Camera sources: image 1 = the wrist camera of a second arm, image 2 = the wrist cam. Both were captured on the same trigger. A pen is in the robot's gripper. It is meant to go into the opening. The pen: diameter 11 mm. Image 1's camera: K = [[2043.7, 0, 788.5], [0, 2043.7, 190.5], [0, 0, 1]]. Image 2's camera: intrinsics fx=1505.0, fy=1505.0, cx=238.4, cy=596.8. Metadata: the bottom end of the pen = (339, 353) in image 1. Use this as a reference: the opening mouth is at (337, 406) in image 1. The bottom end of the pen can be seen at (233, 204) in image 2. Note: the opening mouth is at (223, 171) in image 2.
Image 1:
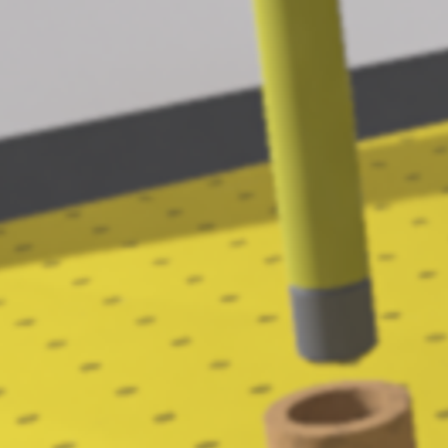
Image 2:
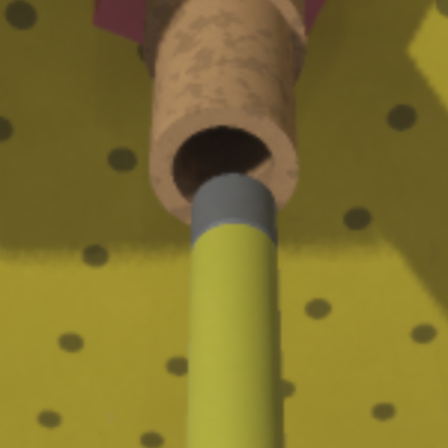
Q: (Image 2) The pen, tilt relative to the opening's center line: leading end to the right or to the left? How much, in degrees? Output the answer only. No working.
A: 0°

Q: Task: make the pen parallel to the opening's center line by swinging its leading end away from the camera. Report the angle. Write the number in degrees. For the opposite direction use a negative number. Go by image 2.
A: 0
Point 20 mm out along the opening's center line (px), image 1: (319, 266)
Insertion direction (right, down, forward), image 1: [0.06, 0.96, 0.28]
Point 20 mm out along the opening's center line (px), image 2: (223, 267)
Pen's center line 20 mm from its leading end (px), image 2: (234, 305)
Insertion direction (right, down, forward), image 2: [0.00, -0.78, 0.63]
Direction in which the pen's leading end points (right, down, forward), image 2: [-0.01, -0.78, 0.63]
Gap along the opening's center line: 7.2 mm
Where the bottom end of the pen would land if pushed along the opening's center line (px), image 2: (233, 171)
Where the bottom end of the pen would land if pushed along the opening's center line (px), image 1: (345, 403)
